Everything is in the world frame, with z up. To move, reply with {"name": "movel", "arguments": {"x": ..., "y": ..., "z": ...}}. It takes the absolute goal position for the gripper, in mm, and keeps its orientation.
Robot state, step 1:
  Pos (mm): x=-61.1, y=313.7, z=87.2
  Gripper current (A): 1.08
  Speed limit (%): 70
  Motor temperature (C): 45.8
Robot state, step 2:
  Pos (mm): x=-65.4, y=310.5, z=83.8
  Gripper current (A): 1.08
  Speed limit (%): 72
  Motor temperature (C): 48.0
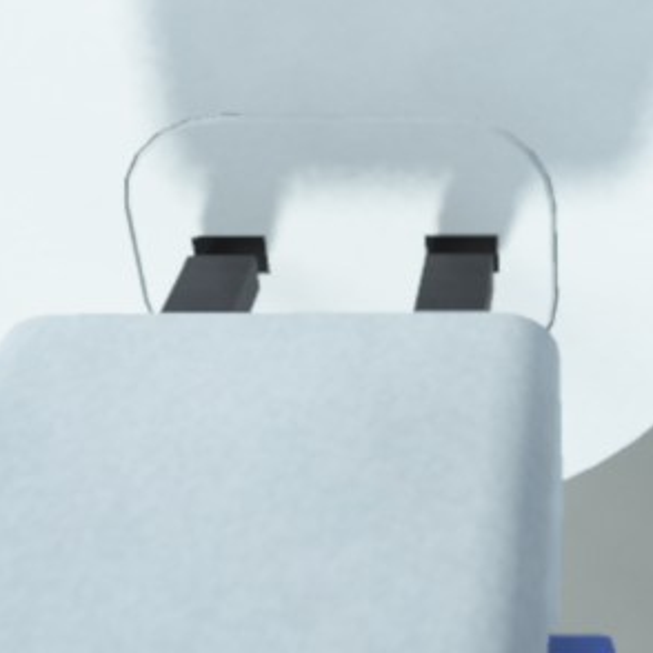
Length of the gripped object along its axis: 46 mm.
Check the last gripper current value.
1.08 A
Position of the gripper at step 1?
x=-61.1, y=313.7, z=87.2
